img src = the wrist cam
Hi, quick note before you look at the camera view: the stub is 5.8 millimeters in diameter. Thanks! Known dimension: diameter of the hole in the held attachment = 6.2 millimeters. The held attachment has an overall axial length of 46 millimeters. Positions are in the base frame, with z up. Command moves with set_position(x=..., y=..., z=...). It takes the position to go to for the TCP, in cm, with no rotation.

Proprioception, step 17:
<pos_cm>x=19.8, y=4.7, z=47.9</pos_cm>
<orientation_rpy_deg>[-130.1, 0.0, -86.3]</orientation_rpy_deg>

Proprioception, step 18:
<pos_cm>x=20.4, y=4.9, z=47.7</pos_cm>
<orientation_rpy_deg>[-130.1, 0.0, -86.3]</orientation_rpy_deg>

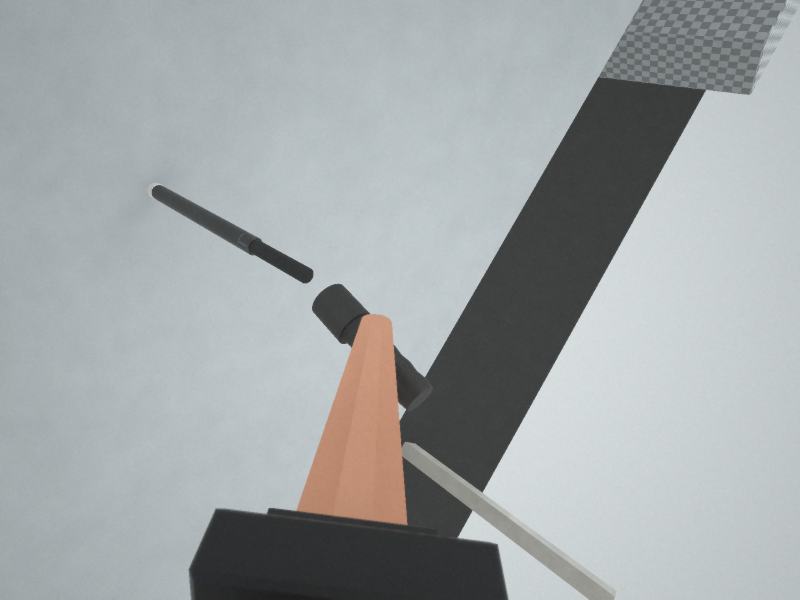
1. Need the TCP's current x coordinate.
20.4

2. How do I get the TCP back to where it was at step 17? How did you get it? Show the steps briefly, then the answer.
Now at x=20.4, y=4.9, z=47.7
Move by x=-0.6, y=-0.2, z=0.2
x: 20.4 - 0.6 = 19.8
y: 4.9 - 0.2 = 4.7
z: 47.7 + 0.2 = 47.9
So: set_position(x=19.8, y=4.7, z=47.9)

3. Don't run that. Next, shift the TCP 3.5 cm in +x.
set_position(x=23.9, y=4.9, z=47.7)
